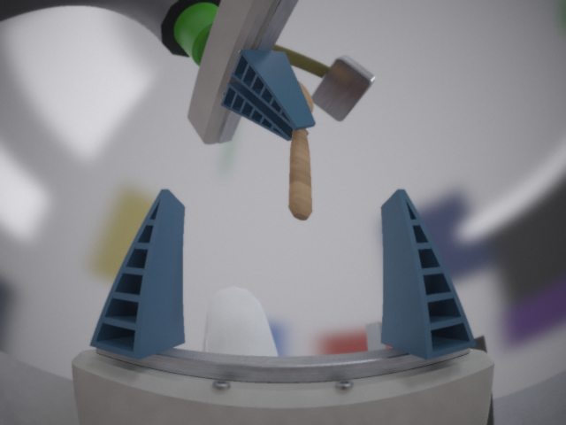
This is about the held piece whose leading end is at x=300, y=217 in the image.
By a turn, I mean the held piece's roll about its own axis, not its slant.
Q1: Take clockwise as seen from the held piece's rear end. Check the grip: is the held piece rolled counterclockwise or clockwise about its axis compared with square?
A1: counterclockwise

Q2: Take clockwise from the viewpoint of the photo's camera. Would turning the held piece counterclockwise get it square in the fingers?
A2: yes

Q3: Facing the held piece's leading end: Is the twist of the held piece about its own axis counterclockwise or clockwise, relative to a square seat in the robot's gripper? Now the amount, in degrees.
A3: 14° clockwise
